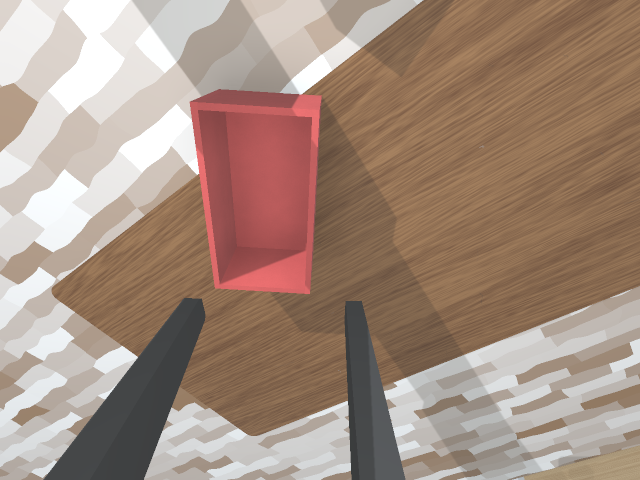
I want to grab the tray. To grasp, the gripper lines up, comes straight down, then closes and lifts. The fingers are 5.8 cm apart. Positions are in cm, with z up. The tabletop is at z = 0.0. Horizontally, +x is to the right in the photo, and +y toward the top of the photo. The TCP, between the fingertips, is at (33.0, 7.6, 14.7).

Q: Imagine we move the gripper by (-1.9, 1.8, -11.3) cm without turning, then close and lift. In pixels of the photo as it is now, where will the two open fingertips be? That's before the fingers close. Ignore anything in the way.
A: (224, 171) and (310, 172)

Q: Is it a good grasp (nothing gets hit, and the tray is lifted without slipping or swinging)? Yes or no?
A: No

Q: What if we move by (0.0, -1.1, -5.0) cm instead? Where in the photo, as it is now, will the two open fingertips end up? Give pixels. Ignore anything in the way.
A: (236, 260) and (340, 261)

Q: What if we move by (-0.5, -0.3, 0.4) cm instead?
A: (189, 317) and (332, 320)

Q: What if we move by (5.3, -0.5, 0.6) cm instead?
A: (332, 329) and (478, 332)

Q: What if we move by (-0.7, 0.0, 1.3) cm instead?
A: (175, 329) and (328, 332)

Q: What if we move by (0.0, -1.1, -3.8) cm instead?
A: (231, 272) and (341, 274)

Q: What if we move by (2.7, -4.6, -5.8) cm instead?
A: (289, 299) and (382, 301)

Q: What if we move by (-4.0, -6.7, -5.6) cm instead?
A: (189, 324) and (276, 325)

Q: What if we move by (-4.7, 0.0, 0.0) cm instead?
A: (92, 304) and (231, 307)
